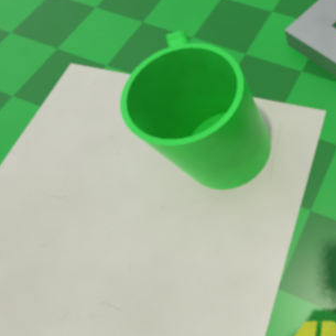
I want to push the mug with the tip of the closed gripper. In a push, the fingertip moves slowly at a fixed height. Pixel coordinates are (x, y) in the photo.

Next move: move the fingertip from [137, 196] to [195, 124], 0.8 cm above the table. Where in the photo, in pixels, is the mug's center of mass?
[210, 121]

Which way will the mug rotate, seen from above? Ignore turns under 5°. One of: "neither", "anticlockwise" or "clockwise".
clockwise
